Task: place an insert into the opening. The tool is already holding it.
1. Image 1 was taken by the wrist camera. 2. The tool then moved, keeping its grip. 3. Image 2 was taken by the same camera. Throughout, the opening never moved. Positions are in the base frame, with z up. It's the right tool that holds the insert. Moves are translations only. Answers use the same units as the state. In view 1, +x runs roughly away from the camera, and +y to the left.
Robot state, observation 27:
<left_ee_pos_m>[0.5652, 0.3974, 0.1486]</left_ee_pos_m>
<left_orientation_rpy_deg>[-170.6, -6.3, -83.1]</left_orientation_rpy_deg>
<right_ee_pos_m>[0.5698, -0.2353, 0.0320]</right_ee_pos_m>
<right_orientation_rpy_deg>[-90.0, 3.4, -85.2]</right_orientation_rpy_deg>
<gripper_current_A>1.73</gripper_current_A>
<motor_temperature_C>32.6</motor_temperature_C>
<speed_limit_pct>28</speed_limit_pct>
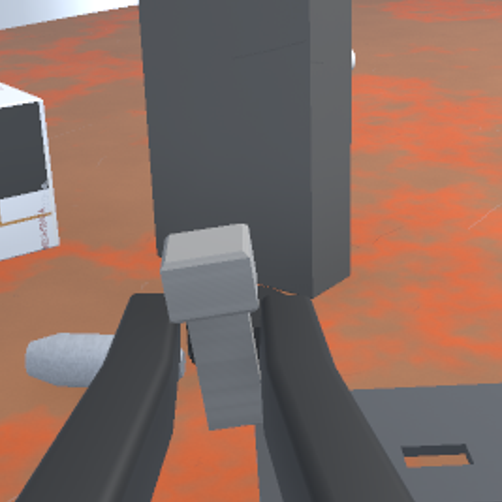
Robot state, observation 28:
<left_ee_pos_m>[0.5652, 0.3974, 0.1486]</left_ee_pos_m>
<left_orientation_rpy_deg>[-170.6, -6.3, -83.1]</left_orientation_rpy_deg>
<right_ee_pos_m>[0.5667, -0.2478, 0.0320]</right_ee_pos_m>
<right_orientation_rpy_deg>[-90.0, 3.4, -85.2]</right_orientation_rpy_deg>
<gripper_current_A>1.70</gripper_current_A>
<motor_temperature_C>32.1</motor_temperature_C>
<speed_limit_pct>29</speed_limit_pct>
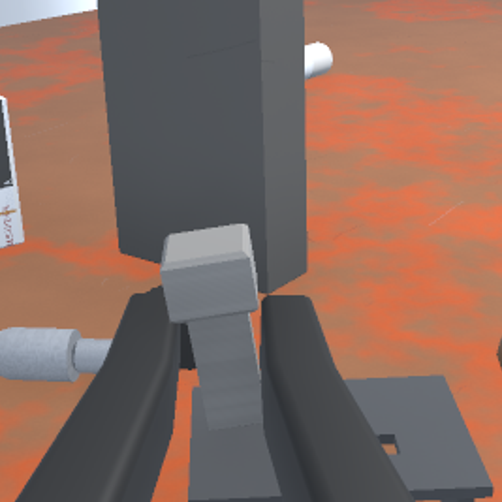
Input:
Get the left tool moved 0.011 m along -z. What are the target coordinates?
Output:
[0.5652, 0.3974, 0.1376]

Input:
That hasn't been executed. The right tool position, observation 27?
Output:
[0.5698, -0.2353, 0.0320]

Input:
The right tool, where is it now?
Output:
[0.5667, -0.2478, 0.0320]
